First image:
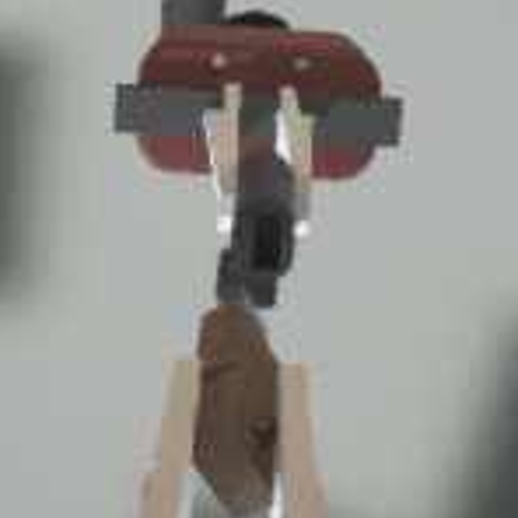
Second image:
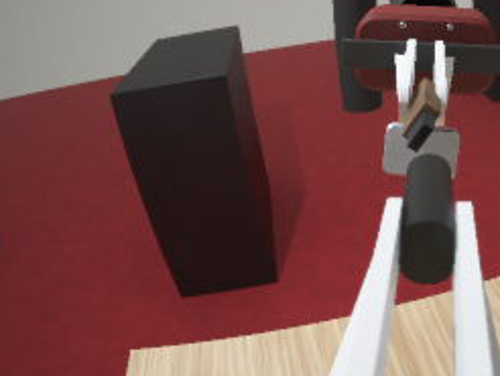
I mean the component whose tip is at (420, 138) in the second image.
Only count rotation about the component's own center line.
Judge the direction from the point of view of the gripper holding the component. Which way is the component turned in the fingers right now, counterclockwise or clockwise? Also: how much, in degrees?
counterclockwise, 31°

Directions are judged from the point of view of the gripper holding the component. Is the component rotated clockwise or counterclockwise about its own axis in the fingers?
counterclockwise

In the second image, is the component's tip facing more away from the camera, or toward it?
toward

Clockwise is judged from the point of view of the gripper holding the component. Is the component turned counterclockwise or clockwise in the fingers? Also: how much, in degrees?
counterclockwise, 31°

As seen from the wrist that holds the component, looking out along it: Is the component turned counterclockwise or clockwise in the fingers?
counterclockwise
